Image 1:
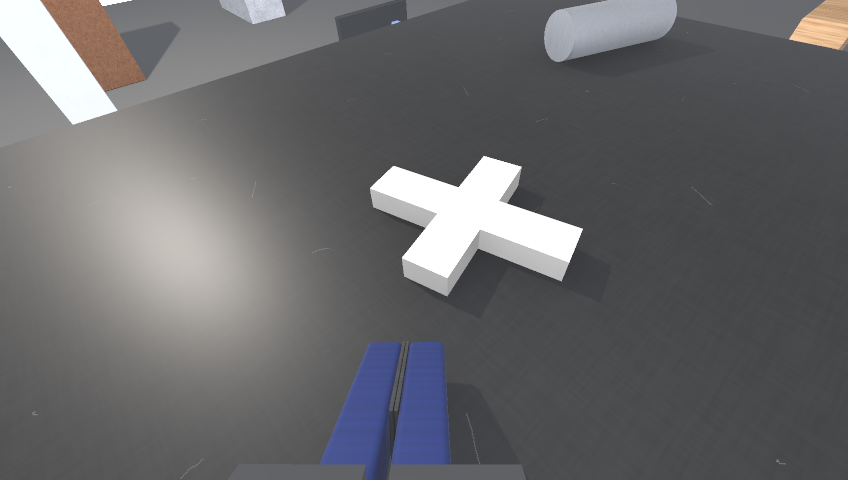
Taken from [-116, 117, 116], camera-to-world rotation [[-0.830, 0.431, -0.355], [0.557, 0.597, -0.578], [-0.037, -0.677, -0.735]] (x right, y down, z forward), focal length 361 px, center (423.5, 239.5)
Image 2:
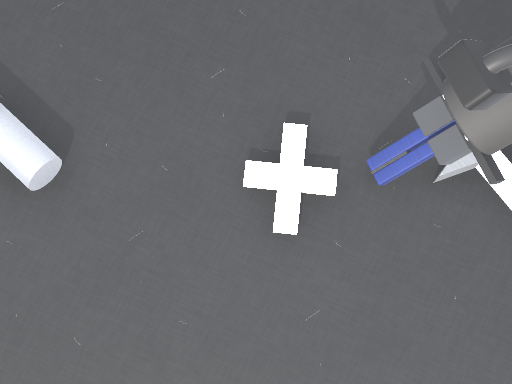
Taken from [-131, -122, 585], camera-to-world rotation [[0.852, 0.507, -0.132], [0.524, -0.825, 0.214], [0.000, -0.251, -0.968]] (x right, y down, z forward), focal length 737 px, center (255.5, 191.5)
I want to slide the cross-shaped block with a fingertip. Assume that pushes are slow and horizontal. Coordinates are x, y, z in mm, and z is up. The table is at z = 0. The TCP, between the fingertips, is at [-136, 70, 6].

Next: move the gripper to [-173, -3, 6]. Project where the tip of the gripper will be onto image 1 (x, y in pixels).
[392, 193]

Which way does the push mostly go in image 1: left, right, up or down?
up

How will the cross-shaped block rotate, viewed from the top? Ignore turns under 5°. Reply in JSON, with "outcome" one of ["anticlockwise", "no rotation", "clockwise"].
{"outcome": "clockwise"}

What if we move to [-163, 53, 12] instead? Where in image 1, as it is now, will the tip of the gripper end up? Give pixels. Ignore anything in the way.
[442, 273]
